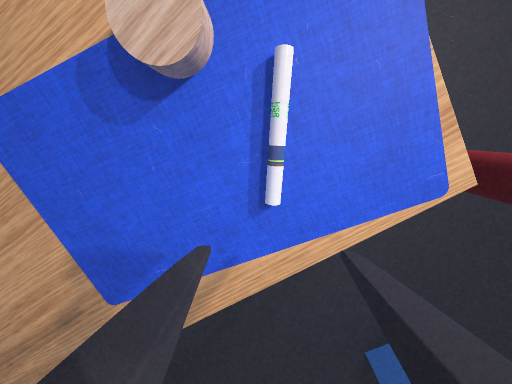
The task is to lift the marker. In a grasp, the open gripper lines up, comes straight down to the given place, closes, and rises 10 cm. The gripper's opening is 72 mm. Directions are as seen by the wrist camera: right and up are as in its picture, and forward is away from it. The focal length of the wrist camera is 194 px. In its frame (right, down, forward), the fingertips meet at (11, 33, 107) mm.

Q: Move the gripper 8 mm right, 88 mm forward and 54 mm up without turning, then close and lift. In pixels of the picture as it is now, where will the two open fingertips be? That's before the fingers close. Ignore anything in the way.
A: (238, 170) and (310, 172)

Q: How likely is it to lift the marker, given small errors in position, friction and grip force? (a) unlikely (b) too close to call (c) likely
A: c
